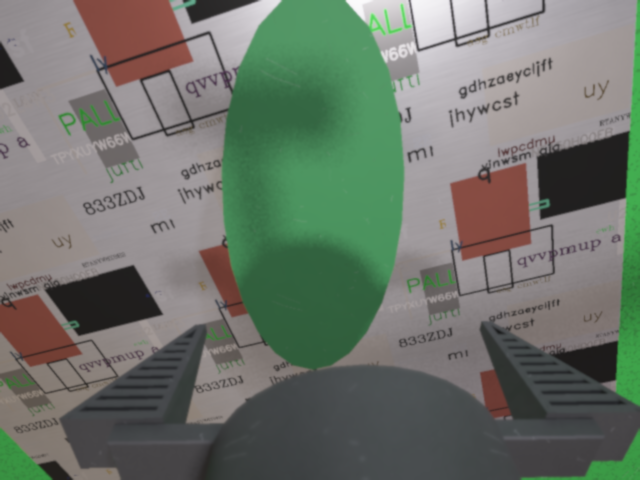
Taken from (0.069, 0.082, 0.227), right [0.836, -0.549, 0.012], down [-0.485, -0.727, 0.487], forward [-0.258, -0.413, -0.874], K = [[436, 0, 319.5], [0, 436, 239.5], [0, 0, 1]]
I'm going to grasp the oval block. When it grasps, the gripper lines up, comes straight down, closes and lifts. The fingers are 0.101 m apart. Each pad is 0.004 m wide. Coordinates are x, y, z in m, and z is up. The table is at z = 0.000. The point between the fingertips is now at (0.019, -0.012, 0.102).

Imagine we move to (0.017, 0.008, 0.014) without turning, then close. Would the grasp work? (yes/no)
yes
